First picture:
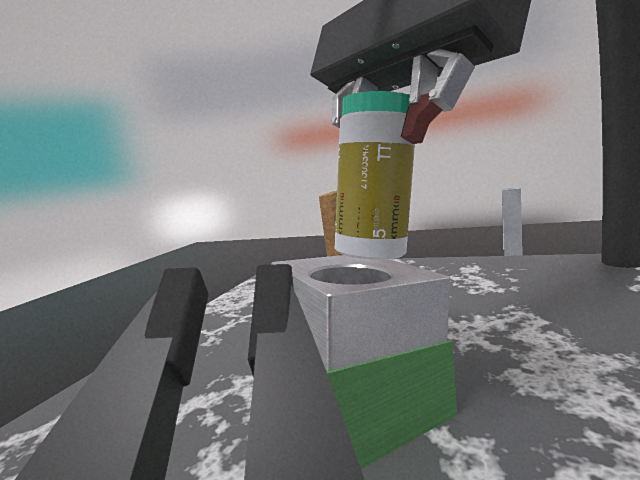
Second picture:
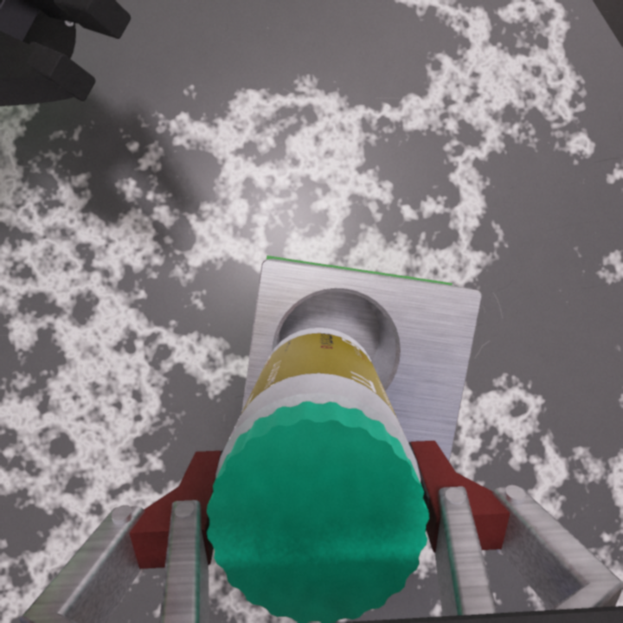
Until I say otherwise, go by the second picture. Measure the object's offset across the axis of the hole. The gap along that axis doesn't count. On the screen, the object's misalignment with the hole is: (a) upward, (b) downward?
(b) downward
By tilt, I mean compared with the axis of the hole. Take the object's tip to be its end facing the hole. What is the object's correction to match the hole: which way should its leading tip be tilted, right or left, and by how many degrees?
Left, 3 degrees
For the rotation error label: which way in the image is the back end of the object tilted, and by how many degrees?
Left, 3°
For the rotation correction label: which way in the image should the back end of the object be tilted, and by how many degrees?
Right, 3°
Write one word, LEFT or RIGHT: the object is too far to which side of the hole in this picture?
LEFT
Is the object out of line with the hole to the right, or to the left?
left
